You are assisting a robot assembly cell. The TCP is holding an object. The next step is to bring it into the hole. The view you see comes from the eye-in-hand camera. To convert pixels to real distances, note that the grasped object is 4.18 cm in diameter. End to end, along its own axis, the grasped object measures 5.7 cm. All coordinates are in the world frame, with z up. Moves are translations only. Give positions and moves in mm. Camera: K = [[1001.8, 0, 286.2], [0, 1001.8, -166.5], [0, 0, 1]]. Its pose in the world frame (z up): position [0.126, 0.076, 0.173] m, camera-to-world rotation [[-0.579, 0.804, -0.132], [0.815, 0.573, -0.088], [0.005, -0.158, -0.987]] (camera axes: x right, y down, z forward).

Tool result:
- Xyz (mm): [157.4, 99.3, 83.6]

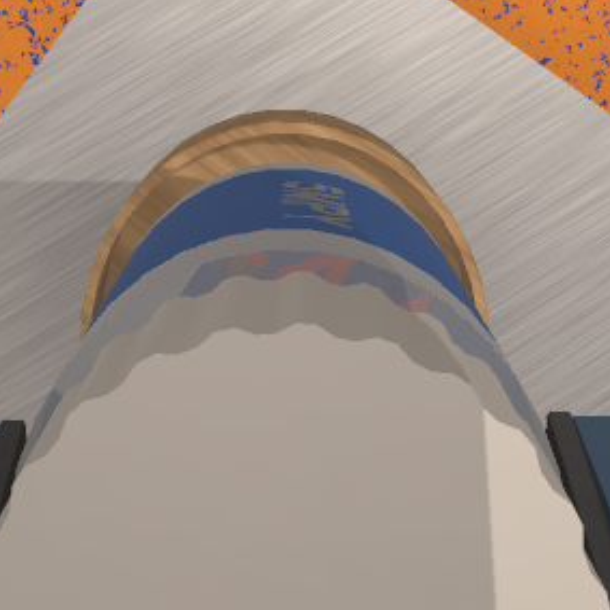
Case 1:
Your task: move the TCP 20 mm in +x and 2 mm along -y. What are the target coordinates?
[177.4, 97.3, 83.6]
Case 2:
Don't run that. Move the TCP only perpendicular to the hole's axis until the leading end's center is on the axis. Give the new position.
[161.1, 101.5, 83.6]
